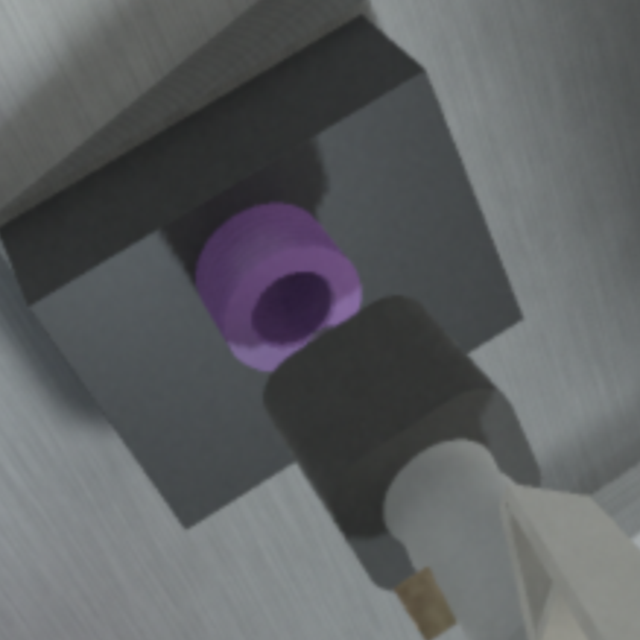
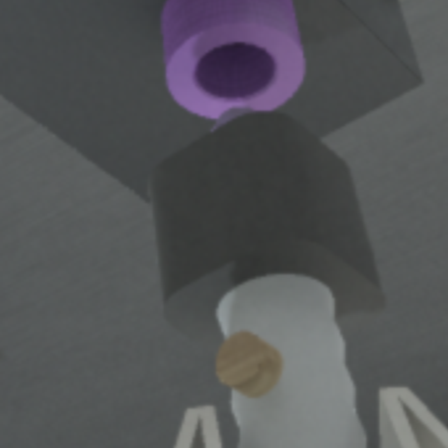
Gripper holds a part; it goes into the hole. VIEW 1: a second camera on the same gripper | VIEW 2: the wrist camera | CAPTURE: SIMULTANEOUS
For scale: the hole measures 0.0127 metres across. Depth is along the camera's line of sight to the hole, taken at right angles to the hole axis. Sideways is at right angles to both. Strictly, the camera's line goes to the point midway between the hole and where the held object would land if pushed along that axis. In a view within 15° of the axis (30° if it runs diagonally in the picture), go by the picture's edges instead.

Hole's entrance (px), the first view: [293, 310]
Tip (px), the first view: [326, 344]
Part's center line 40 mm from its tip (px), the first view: [465, 525]
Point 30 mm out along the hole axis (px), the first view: [382, 436]
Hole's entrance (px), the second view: [235, 73]
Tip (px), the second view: [238, 120]
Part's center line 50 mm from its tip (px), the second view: [296, 419]
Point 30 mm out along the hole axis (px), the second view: [258, 226]
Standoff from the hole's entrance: 8 mm
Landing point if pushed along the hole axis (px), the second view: [232, 81]
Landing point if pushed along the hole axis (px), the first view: [304, 312]
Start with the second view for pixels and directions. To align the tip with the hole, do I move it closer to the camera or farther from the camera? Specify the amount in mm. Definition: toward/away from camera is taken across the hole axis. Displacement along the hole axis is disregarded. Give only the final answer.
Closer, 2 mm
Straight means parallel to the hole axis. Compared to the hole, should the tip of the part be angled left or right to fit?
Right.
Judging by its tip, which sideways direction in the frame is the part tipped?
Left
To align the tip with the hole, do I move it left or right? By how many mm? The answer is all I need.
Right, 1 mm
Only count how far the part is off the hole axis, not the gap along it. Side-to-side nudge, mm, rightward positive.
1 mm
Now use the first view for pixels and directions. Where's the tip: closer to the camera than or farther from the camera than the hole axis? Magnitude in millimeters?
Farther, 2 mm
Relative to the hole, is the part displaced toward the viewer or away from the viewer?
Away from the viewer
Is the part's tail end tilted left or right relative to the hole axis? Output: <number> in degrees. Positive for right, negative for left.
1
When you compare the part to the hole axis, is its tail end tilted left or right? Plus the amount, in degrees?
Right, 1°
